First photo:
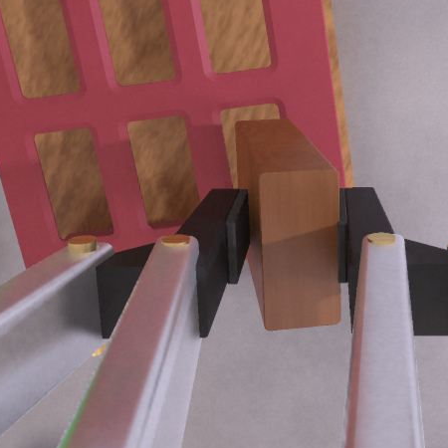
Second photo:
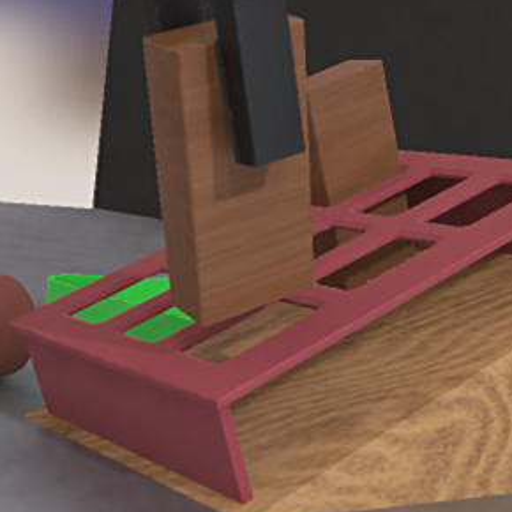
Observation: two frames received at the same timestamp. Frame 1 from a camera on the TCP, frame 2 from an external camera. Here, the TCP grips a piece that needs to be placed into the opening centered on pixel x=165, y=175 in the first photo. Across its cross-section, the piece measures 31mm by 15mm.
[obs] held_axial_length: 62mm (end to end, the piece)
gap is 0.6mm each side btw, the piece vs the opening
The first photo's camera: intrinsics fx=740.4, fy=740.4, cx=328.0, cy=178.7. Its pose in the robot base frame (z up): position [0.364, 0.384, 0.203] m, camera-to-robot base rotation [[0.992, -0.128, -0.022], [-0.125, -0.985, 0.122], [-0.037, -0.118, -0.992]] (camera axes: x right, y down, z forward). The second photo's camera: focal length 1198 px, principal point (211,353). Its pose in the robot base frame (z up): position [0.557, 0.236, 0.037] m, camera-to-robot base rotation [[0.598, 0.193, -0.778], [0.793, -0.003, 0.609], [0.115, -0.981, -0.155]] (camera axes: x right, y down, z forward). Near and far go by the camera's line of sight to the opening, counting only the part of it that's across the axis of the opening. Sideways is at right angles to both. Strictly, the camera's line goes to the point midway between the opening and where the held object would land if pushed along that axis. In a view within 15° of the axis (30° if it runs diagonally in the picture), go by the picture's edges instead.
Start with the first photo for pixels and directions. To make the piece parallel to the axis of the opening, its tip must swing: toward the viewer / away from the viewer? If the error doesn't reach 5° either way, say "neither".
toward

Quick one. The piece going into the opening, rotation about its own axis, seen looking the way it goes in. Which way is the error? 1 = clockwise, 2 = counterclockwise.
1

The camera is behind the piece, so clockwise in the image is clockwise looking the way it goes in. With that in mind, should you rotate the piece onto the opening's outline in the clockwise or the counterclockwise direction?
Rotate it in the counterclockwise direction.

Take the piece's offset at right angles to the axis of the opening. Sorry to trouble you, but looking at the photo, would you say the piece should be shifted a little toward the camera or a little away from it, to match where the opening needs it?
away

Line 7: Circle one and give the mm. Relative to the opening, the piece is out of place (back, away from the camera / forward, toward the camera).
Forward, toward the camera, 13.7 mm

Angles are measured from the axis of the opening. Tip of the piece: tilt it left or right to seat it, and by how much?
Right by 7.1°

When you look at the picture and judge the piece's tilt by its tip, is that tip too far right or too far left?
The tip is too far left.
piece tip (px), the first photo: (265,176)
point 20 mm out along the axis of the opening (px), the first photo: (150,199)
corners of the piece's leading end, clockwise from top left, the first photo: (234,120), (291,118), (294,230), (240,234)
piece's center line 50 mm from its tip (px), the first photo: (292,232)
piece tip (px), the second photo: (243,295)
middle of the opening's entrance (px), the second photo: (185,307)
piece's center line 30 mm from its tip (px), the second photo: (234,174)
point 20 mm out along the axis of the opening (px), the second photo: (165,235)
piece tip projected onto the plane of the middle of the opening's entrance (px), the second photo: (251,330)
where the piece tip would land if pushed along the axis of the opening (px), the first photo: (267,166)

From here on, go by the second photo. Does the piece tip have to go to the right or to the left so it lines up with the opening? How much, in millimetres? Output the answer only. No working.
left, 14.3 mm

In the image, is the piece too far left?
No

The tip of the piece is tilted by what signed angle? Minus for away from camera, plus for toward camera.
-7.0°

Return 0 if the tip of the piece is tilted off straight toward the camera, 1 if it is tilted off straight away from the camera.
1
